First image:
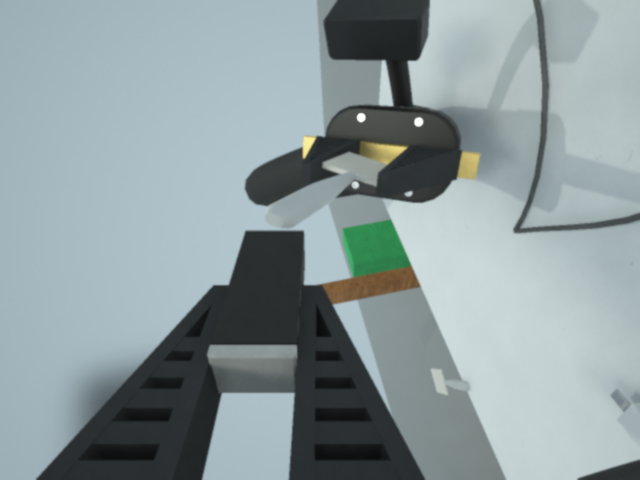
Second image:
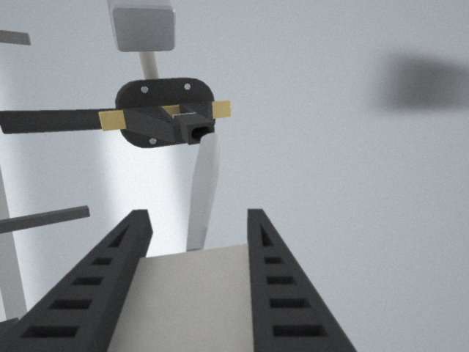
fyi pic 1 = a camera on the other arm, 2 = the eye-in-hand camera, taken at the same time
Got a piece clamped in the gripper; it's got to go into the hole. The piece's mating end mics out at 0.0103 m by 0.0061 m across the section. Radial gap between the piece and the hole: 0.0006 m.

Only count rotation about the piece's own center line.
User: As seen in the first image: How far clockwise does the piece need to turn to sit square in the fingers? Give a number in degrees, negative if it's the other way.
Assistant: -10.8

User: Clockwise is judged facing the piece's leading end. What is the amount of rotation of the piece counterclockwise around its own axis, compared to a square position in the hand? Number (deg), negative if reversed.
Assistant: -10.8

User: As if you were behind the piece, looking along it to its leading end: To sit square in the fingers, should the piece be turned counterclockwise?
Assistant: No

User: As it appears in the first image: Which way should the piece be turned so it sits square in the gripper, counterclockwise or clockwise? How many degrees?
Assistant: Counterclockwise, 10.8°

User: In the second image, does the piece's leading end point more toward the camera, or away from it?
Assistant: Away
